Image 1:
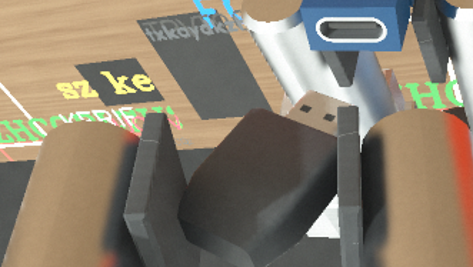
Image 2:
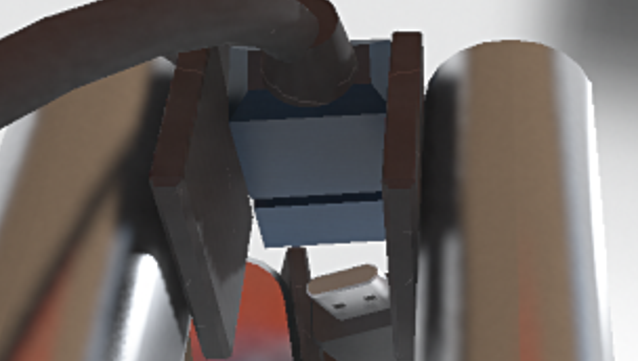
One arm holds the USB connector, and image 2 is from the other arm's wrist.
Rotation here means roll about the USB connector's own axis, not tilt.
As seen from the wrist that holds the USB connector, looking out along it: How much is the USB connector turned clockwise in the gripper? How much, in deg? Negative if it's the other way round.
-8
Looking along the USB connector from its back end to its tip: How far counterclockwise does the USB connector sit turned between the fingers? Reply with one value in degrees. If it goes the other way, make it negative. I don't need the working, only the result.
8
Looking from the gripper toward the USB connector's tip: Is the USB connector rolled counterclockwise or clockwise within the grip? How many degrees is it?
Counterclockwise, 8°
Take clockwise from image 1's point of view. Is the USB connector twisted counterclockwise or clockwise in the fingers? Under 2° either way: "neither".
Counterclockwise
